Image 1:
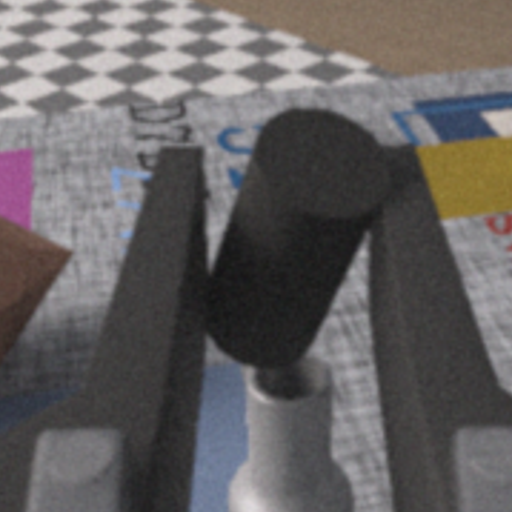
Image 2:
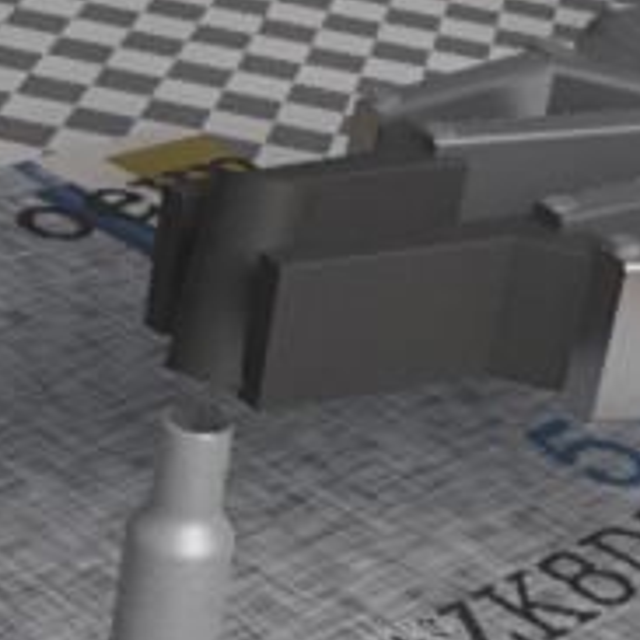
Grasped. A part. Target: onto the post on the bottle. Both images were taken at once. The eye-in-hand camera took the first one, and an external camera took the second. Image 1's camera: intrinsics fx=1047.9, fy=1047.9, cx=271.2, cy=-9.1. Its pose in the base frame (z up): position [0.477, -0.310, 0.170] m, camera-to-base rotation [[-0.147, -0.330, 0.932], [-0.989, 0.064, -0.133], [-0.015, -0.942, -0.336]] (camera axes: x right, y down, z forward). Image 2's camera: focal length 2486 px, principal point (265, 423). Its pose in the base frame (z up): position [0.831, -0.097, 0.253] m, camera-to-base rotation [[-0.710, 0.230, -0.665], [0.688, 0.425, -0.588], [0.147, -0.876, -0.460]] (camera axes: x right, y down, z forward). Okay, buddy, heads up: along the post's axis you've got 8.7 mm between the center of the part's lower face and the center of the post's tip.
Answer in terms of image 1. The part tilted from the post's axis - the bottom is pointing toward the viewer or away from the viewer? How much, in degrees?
away, 21 degrees
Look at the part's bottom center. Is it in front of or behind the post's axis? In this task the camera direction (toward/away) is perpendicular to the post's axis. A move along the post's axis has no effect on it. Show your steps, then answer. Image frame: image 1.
Image 1: bottom at (259, 314), post at (289, 375)
Image 2: bottom at (213, 380), post at (197, 419)
Let g be the gap along the axis, d the offset away from image 1's camera, and s the offset to the right in image 1
s ≈ -3.8 mm
In image 1 it looks 7.3 mm out along the axis: 0.77 g + 0.64 d + 0.01 s = 7.3
In image 2 it looks 6.0 mm out along the axis: 0.89 g - 0.29 d + 0.36 s = 6.0
Solving: g = 8.6 mm, d = 1.1 mm
So: behind
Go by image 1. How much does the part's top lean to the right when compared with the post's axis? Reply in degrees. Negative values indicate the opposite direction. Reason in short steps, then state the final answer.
Bottom at (259, 314)
30 mm back along its center line: (321, 164)
If it were straight, that would be at (254, 102)
The difference has a component of 65.3 px to the right
At about 8.76 px/mm, that's 65.3 / 8.76 = 7.5 mm
Its top leans asin(7.5 / 30) = 14° that way, so its bottom points to the left
So: 14
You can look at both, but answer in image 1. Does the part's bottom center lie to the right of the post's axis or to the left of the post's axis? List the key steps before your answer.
Bottom at (259, 314), post at (289, 375)
Gap along the axis ≈ 8.7 mm
Pushed straight on, it lands at (260, 370)
Its miss has a component of 29.2 px to the left
Scale that way ≈ 7.68 px/mm
Offset = 29.2 / 7.68 = 3.8 mm
So: left
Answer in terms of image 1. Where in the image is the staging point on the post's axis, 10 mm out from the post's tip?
(288, 310)
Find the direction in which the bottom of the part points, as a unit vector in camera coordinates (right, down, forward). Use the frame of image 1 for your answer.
[-0.24, 0.74, 0.62]
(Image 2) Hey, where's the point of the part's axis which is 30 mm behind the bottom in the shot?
(265, 186)
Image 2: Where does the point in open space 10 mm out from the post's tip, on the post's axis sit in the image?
(206, 360)
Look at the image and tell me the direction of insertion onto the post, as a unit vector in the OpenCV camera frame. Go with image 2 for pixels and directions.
[-0.15, 0.88, 0.46]
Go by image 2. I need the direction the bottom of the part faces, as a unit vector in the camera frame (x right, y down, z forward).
[-0.26, 0.96, 0.05]
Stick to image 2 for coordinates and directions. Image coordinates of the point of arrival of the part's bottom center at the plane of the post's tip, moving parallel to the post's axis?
(205, 431)
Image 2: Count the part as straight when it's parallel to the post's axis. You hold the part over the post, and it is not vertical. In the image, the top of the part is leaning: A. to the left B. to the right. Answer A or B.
B
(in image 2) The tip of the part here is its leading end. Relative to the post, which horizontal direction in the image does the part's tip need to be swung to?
Right
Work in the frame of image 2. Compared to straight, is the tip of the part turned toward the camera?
Yes
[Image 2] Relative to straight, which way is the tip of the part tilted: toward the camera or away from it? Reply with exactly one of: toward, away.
toward
